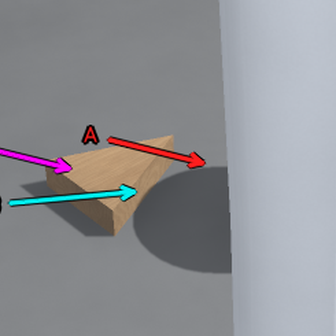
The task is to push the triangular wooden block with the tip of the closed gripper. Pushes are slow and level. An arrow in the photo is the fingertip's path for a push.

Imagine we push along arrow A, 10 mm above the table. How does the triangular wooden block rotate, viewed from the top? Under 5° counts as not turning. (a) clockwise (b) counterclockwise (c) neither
a
